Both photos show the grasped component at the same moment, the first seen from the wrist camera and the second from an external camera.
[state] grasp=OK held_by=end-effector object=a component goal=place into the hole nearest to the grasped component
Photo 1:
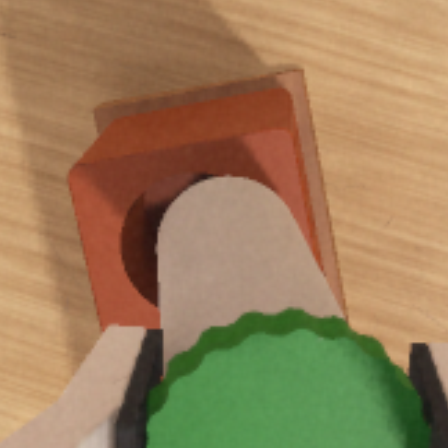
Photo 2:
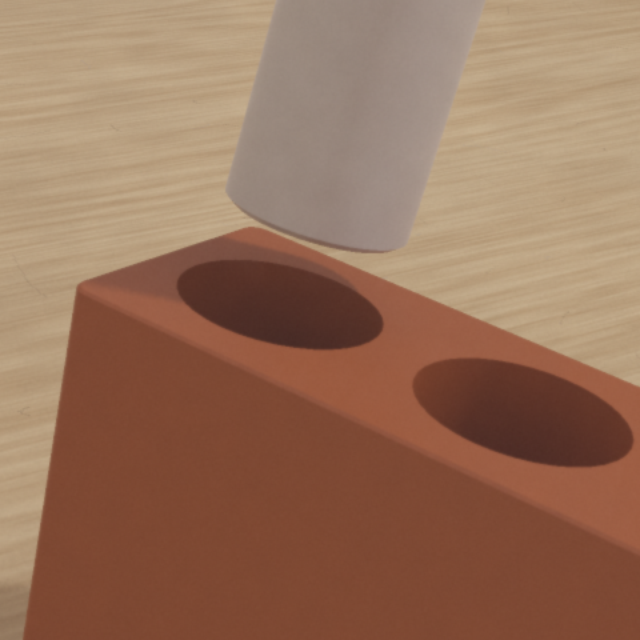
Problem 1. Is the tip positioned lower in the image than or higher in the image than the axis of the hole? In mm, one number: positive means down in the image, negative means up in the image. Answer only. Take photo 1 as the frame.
-3
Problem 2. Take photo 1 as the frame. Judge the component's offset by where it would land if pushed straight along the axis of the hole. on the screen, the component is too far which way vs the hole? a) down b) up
b
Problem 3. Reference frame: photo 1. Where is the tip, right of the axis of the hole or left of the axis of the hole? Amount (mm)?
right, 7 mm
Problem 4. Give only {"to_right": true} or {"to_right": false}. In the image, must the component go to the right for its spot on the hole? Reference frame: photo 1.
{"to_right": false}
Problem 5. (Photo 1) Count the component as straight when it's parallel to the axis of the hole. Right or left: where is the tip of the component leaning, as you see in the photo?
left
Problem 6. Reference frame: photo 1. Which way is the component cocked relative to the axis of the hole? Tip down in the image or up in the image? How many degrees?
0 deg
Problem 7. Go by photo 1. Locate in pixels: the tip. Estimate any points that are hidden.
(227, 245)
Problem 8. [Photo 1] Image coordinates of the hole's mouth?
(194, 246)
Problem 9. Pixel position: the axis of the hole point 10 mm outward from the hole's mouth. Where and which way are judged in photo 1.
(191, 258)
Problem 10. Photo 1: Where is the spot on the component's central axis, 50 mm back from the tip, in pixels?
(249, 326)
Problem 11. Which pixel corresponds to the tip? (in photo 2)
(315, 220)
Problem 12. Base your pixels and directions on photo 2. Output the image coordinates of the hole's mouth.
(280, 302)
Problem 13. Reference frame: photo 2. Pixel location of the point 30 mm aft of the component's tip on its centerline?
(379, 2)
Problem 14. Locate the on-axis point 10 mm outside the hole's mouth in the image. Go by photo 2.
(295, 233)
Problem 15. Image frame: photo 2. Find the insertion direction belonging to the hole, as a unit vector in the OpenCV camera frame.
[-0.21, 0.88, 0.43]
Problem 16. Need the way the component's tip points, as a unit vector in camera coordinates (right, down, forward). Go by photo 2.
[-0.28, 0.89, 0.36]
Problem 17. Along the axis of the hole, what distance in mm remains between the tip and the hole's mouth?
10 mm
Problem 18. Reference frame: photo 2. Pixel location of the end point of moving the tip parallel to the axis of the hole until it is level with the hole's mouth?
(300, 287)
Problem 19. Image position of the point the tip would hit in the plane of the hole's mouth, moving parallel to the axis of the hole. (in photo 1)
(229, 232)
